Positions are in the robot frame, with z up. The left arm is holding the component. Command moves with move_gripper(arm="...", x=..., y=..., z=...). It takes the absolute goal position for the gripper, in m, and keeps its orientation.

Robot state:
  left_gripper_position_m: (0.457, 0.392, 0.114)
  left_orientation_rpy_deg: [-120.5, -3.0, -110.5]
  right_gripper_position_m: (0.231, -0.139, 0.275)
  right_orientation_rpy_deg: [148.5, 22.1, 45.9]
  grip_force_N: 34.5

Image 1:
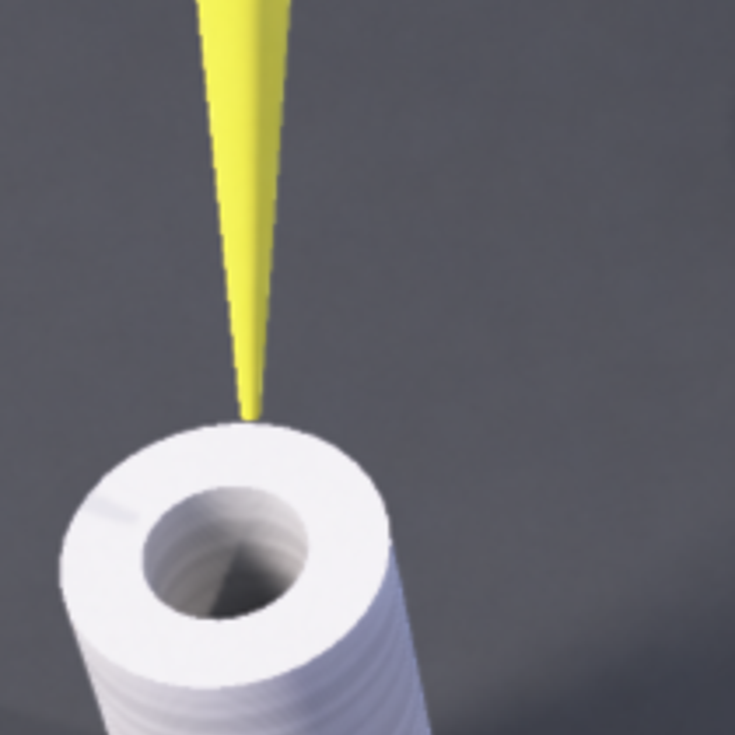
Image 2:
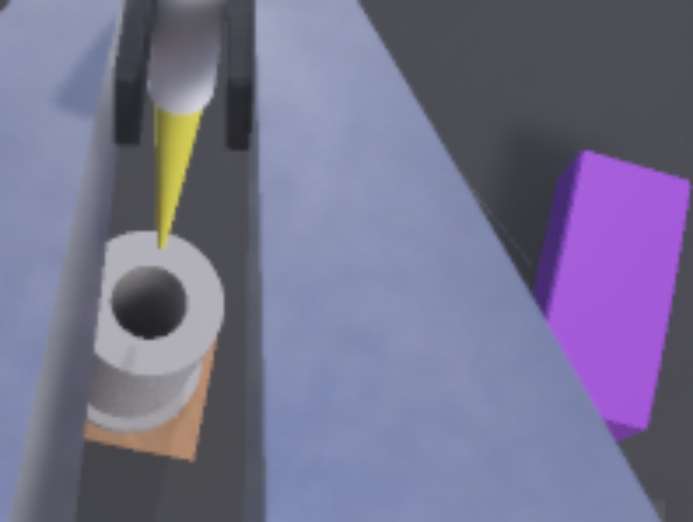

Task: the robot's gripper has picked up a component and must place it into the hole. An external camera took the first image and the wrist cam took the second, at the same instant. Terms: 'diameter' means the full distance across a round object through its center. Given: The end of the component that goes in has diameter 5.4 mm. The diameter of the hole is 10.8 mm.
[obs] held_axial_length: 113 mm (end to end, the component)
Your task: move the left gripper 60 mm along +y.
move_gripper(arm="left", x=0.457, y=0.452, z=0.114)
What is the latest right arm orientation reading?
[148.5, 22.1, 45.9]
